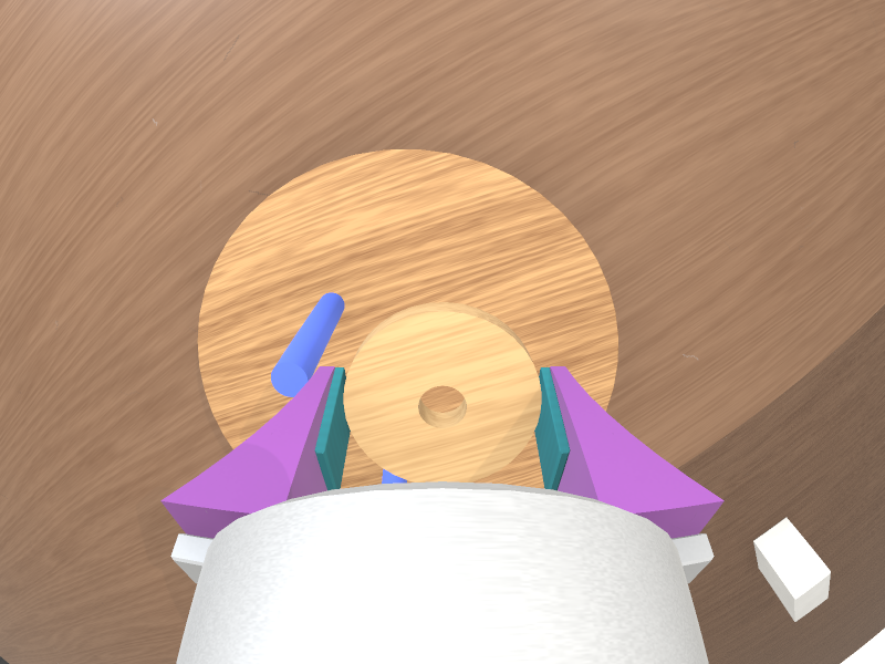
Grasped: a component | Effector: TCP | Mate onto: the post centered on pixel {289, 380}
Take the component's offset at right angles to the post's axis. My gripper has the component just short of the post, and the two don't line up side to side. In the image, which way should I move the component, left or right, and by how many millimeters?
Left, 38.0 mm
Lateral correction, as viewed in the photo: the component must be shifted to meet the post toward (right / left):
Left
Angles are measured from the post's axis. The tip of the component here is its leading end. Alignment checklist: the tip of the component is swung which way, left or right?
right
